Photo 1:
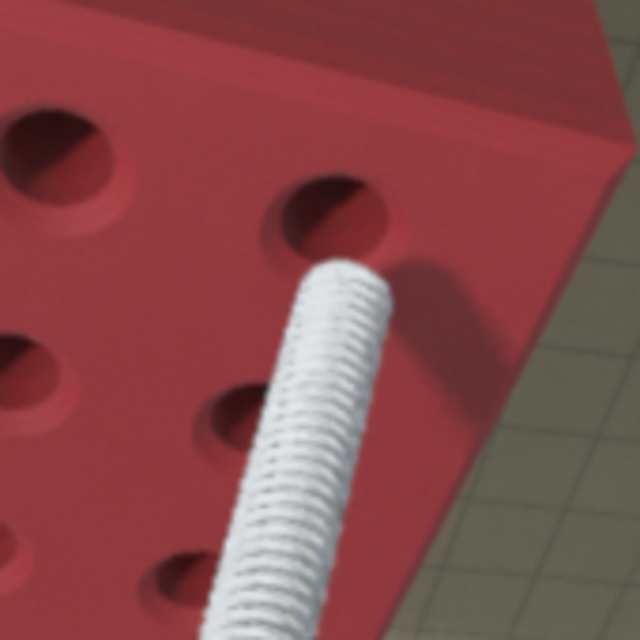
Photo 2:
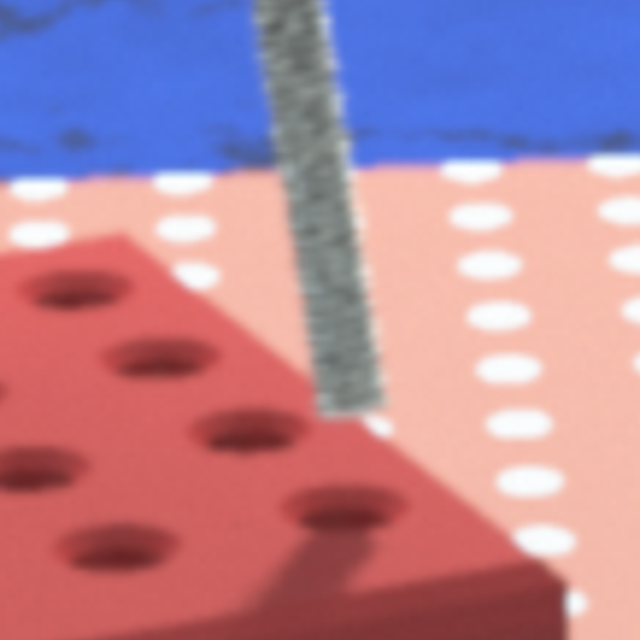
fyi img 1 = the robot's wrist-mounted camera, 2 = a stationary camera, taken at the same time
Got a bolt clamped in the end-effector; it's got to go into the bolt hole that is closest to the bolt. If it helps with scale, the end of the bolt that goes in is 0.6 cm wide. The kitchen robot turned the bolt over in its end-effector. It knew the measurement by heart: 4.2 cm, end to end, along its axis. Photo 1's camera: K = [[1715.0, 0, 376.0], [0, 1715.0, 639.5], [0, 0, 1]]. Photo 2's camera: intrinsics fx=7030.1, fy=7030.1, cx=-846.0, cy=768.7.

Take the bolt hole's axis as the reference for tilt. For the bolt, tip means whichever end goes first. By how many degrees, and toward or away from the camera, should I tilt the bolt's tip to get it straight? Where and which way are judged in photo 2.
11 degrees, away from the camera.
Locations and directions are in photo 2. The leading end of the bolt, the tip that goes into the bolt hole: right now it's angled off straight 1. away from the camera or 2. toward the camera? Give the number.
2
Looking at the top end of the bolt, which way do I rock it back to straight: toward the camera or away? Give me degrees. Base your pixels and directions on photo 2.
Toward the camera, 11°
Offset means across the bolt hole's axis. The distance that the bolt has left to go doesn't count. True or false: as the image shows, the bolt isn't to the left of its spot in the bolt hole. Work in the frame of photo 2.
True
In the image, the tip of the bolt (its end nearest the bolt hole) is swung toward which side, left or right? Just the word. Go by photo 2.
right
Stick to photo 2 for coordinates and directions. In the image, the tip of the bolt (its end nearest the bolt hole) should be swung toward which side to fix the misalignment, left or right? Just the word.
left
